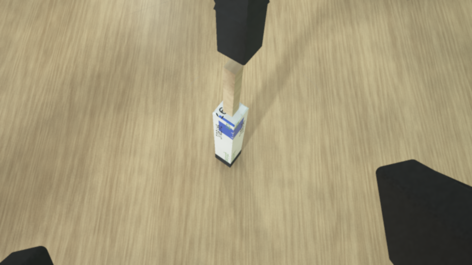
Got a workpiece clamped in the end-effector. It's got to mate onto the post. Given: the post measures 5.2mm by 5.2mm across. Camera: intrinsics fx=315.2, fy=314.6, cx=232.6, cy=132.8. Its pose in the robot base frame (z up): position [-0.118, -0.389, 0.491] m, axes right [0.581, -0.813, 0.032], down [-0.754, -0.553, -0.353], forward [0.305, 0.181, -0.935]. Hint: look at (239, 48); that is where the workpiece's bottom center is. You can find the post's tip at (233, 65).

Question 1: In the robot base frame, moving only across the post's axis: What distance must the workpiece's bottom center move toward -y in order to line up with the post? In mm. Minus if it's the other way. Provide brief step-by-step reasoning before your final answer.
Move to the right ≈ -1.7 mm, along [0.53, -0.85, 0.00]
Move further from the camera ≈ -0.7 mm, along [0.85, 0.53, 0.00]
y: -1.7 × -0.85 + -0.7 × 0.53 = 1.1 mm
Answer: -1.1

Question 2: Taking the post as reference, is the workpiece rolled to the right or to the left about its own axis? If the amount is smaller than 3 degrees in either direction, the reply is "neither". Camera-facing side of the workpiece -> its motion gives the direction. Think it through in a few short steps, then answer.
Across its bottom, its midline runs from (226, 40) to (253, 55)
Matched to the post, that would run from (226, 40) to (253, 55)
So it's rolled about 0°
Answer: neither

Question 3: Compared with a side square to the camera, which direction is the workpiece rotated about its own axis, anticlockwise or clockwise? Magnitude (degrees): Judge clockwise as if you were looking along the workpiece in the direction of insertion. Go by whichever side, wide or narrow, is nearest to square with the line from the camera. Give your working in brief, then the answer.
Across its bottom, its midline runs from (226, 40) to (253, 55)
Square to the camera, that would run from (222, 47) to (256, 49)
So it's rolled about 33° clockwise
Answer: Clockwise, 33 degrees

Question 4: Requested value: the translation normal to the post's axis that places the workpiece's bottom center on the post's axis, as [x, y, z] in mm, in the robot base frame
[-1.5, 1.1, 0.0]

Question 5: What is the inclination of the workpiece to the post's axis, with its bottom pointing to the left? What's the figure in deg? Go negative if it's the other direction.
-1

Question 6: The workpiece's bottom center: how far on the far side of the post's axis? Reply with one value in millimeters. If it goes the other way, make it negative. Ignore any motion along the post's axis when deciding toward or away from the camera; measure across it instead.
0.7

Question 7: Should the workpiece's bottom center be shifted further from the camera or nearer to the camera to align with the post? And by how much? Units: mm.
Nearer, 0.7 mm

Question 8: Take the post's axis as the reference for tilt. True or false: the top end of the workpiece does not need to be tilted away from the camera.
True

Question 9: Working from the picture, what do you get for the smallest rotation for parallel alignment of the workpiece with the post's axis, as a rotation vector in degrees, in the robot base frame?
[5, -5, 0]

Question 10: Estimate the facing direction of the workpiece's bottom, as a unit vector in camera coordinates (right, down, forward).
[-0.01, 0.47, 0.88]

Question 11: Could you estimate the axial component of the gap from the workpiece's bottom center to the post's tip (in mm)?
9.3 mm

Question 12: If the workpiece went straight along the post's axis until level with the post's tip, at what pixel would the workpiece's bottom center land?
(238, 64)

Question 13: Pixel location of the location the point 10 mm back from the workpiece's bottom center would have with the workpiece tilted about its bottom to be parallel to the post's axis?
(241, 27)
